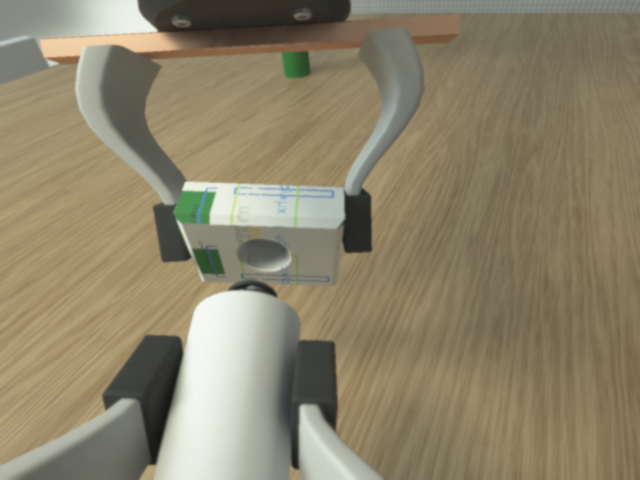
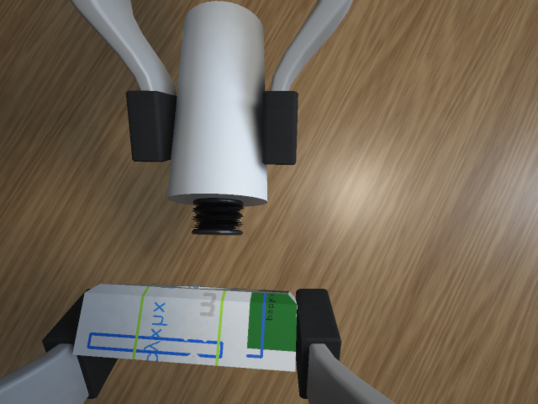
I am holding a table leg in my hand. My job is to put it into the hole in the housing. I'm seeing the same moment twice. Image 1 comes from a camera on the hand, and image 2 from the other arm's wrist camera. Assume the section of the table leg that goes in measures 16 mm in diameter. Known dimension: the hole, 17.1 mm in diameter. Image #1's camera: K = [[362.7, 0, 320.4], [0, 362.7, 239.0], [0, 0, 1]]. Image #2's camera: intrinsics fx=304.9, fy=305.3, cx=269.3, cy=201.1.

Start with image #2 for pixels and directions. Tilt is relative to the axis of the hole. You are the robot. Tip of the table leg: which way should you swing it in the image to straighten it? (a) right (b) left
b
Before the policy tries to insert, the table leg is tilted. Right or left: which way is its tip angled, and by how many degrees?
Right, 3.4 degrees
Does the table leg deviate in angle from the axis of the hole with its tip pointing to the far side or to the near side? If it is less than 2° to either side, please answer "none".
Far side
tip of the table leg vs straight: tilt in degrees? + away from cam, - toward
+6.6°
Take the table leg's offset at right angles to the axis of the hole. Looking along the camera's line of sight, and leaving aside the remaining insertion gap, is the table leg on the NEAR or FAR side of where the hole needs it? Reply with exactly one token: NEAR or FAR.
NEAR
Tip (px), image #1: (252, 295)
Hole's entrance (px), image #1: (264, 256)
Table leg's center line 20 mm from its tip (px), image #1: (243, 355)
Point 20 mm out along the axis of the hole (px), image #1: (255, 309)
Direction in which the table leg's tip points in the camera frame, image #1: [-0.01, -0.69, 0.73]
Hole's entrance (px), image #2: (208, 287)
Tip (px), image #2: (217, 234)
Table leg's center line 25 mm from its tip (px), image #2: (220, 154)
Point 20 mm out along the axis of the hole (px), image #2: (214, 220)
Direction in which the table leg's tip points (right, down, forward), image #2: [-0.01, 0.99, -0.13]
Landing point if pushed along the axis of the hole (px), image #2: (212, 288)
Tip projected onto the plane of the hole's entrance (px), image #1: (259, 254)
